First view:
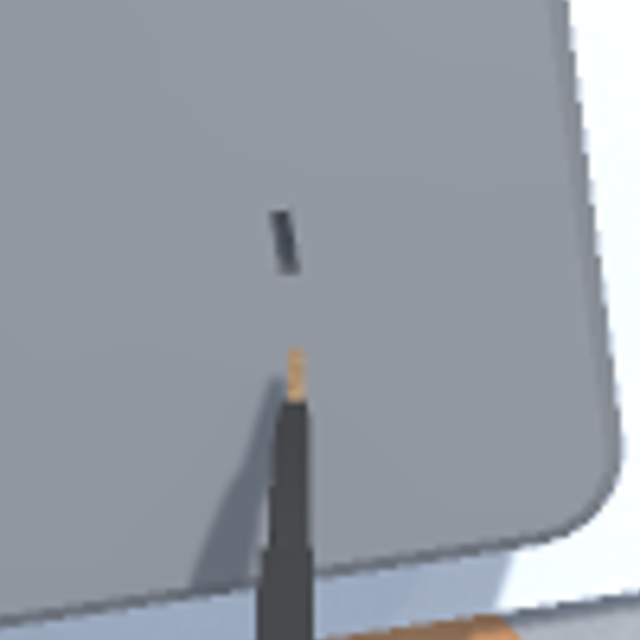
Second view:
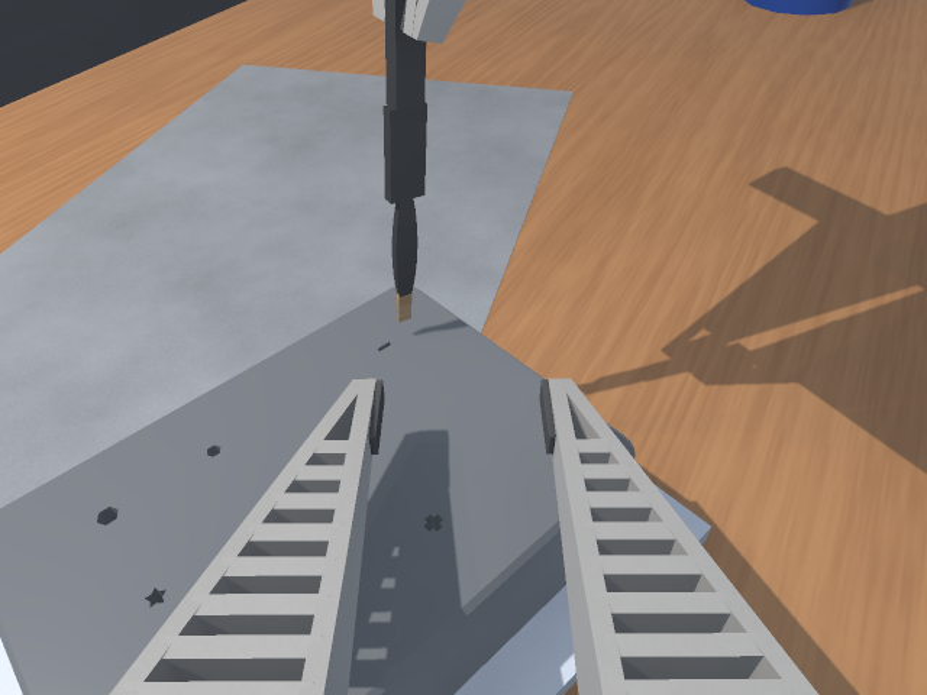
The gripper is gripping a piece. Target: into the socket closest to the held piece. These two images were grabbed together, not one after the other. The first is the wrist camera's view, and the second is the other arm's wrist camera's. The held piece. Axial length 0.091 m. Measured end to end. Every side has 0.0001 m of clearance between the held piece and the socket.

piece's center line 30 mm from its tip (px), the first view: (288, 575)
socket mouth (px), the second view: (384, 346)
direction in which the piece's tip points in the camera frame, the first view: [0.02, -0.46, 0.89]
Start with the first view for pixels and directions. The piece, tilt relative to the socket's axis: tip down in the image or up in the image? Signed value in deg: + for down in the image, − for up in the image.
-5.9
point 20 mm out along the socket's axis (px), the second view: (374, 287)
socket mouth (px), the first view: (284, 244)
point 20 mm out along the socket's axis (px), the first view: (286, 322)
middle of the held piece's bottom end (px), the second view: (404, 319)
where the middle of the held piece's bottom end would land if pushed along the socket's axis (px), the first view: (295, 353)
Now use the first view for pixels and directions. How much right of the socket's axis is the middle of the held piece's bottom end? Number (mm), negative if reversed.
0.7
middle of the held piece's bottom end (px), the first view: (296, 375)
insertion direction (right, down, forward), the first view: [0.00, -0.37, 0.93]
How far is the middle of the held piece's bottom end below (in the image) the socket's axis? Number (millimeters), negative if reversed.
7.0
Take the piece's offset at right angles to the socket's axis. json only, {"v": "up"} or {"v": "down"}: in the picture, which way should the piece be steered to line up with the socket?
{"v": "up"}
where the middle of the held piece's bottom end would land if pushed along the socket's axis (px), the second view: (406, 334)
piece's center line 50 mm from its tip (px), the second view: (405, 138)
